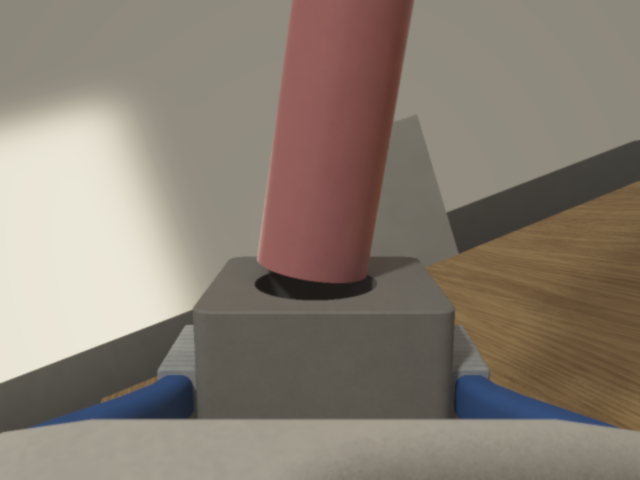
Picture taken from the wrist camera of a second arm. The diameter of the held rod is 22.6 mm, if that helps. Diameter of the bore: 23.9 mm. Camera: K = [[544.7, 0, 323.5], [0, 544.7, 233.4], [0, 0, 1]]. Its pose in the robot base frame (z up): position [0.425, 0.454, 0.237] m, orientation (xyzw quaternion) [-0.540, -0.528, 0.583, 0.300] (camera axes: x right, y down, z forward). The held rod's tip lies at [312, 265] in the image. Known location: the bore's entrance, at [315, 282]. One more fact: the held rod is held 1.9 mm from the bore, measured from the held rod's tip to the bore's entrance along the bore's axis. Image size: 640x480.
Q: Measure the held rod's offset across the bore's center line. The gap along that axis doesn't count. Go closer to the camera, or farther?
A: Closer.

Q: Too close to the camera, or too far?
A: Too far.

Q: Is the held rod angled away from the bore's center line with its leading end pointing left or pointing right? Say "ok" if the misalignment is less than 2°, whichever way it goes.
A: Left

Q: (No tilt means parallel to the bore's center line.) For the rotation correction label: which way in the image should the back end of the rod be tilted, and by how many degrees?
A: Left, 9°

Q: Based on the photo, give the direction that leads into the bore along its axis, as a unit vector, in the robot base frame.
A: [0.04, -0.31, -0.95]

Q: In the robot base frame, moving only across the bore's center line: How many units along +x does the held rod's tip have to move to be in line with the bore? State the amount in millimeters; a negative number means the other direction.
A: 5

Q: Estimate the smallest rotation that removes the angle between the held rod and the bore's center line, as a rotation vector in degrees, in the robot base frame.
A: [9, 2, 0]

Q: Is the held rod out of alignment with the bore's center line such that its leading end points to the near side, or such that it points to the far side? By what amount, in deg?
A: 0°

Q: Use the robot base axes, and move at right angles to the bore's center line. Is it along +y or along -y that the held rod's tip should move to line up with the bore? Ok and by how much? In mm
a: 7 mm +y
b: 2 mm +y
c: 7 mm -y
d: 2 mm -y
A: b

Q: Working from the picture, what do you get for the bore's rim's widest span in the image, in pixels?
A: 123 px

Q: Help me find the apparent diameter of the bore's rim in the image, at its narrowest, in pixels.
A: 33 px

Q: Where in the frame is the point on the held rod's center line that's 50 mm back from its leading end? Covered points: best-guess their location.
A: [351, 10]

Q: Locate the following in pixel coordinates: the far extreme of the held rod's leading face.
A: [312, 253]

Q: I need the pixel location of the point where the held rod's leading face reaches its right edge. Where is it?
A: [366, 273]

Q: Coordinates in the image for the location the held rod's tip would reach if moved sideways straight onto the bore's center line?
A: [315, 272]

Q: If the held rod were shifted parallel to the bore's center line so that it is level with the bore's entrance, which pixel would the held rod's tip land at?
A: [312, 274]
